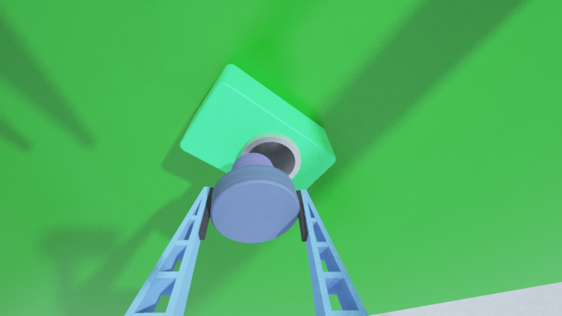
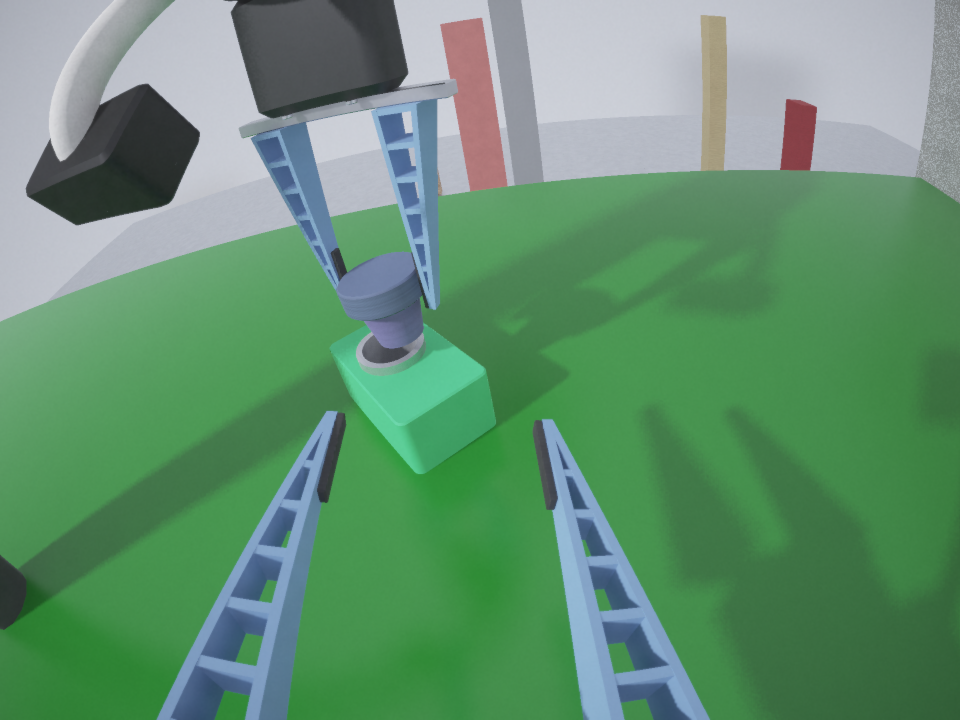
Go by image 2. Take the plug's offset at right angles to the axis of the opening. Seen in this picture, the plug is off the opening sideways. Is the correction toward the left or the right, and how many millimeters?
Toward the left, 8.0 mm

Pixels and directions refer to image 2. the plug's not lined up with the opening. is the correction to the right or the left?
to the left

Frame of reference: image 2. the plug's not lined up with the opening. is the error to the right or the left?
to the right

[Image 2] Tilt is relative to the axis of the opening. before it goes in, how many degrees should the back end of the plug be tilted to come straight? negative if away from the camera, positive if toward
+3°

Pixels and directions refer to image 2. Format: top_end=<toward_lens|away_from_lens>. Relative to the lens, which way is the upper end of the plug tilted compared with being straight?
top_end=away_from_lens

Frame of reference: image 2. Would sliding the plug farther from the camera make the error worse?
No

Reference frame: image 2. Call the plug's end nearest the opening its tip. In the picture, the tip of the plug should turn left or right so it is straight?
left

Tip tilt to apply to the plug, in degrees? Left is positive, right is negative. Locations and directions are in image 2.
+4°
